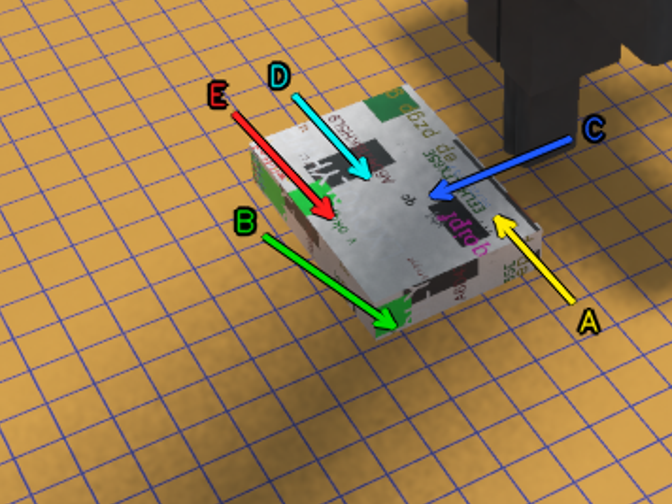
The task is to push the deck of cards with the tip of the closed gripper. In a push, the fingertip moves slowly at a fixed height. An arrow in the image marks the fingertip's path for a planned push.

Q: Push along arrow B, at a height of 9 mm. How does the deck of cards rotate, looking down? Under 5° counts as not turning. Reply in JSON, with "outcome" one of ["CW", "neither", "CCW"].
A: {"outcome": "CCW"}

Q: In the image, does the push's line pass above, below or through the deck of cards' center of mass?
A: Below it

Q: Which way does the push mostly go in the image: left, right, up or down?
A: right

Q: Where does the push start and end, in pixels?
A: From [265, 236] to [392, 325]
